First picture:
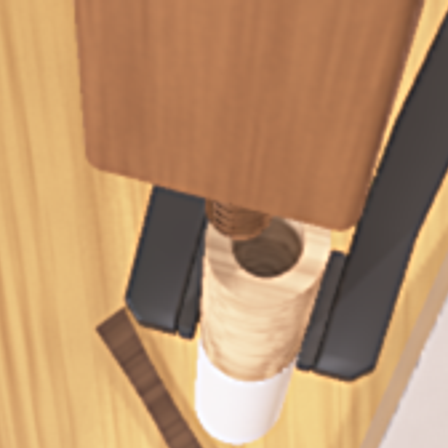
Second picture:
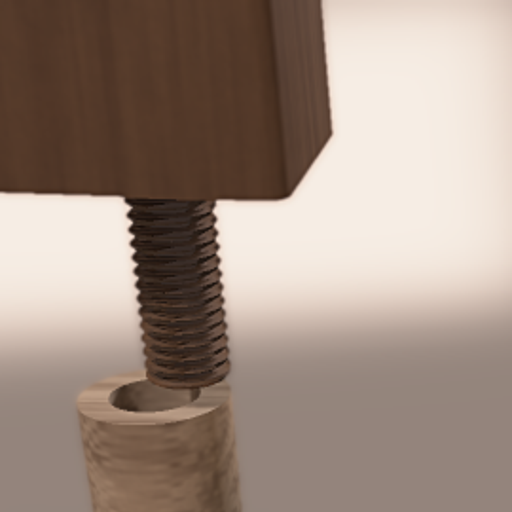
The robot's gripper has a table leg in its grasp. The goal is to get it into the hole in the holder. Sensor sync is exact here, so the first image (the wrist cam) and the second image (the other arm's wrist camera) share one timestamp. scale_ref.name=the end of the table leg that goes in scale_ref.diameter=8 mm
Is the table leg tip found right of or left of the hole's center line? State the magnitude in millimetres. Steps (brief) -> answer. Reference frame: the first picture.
Tip at (240, 206), hole at (268, 240)
Gap along the axis ≈ 2.7 mm
Pushed straight in, it lands at (238, 221)
Its miss has a component of 31.8 px left
Scale that way ≈ 8.74 px/mm
Offset = 31.8 / 8.74 = 3.6 mm
Answer: left, 3.6 mm

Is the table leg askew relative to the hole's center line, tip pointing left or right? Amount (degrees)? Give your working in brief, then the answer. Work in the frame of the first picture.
Tip at (240, 206)
20 mm back along its center line: (257, 62)
If it were straight, that would be at (257, 68)
The difference has a component of 1.3 px left
At about 11.17 px/mm, that's 1.3 / 11.17 = 0.1 mm
Its tail end leans asin(0.1 / 20) = 0° that way
Answer: 0°

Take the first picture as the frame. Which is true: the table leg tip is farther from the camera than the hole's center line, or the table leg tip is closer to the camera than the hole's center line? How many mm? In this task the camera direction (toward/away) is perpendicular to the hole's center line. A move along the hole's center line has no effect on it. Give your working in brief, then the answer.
The first picture: tip at (240, 206), hole at (268, 240)
The second picture: tip at (189, 374), hole at (155, 394)
Let g be the gap along the axis, d the offset away from the first picture's camera, and s the offset to the right in the first picture
s ≈ -3.6 mm
In the first picture it looks 2.8 mm out along the axis: 0.5 g + 0.87 d + 0.03 s = 2.8
In the second picture it looks 1.6 mm out along the axis: 0.93 g - 0.37 d + 0.07 s = 1.6
Solving: g = 2.7 mm, d = 1.8 mm
Answer: farther, 1.8 mm
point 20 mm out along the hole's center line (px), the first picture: (291, 115)
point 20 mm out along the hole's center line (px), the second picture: (129, 186)
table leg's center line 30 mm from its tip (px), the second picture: (153, 40)
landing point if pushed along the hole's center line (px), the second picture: (192, 400)
